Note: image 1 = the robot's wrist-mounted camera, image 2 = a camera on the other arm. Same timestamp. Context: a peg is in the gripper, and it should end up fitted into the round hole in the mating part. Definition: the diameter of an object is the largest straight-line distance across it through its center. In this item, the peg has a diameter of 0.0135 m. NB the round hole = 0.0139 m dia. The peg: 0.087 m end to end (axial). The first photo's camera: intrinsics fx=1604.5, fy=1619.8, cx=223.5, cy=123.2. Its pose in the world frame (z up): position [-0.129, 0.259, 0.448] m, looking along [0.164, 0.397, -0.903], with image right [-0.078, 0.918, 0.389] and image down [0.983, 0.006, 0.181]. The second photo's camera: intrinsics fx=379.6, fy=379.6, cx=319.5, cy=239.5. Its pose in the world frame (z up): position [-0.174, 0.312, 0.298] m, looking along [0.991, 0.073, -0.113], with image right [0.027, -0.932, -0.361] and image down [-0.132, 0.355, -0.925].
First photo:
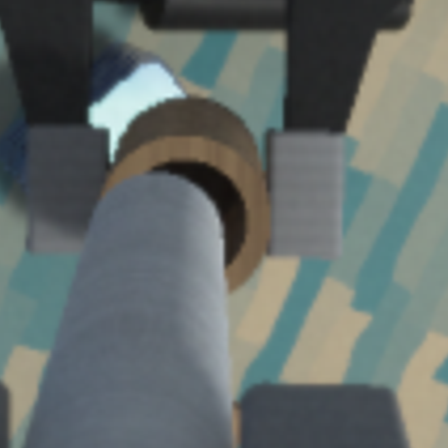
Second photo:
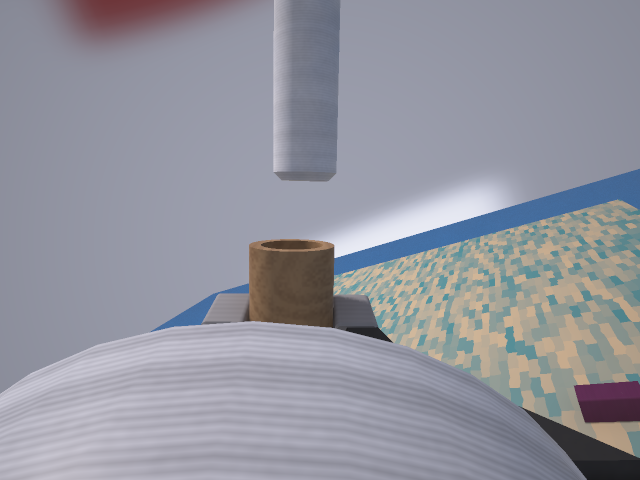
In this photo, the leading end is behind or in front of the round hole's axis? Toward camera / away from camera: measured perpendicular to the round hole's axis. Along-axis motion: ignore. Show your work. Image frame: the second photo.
The second photo: leading end at [305, 180], round hole at [292, 244]
The first photo: leading end at [155, 235], round hole at [184, 222]
Let g be the gap along the axis, d the offset away from the second photo's camera, and s the offset to the right in the second photo
s ≈ 2.7 mm
In the second photo it looks 13.8 mm out along the axis: 0.99 g + 0.15 d = 13.8
In the first photo it looks 1.4 mm out along the axis: 0.22 g + 0.97 d + 0.05 s = 1.4
Solving: g = 14.2 mm, d = -1.9 mm
So: In front
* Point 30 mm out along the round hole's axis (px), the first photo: [180, 296]
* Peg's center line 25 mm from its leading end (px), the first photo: [147, 303]
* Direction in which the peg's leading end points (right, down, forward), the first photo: [-0.01, -0.17, 0.99]
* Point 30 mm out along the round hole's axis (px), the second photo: [293, 106]
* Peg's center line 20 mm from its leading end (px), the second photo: [306, 83]
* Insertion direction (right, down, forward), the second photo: [-0.02, 0.99, 0.13]
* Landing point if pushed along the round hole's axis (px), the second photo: [304, 246]
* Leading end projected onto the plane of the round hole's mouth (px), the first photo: [159, 204]
